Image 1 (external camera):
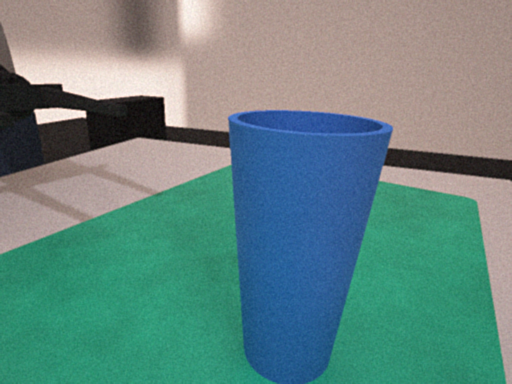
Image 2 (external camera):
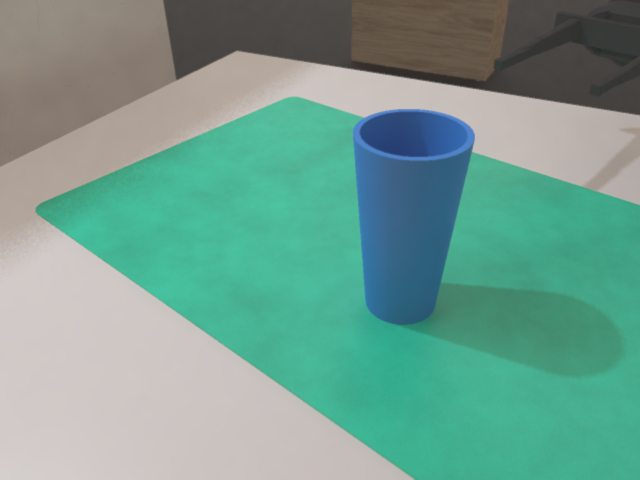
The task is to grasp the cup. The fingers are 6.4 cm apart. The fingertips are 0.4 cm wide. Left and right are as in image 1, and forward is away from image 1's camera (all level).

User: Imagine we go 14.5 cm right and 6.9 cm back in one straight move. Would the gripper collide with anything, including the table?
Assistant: Yes
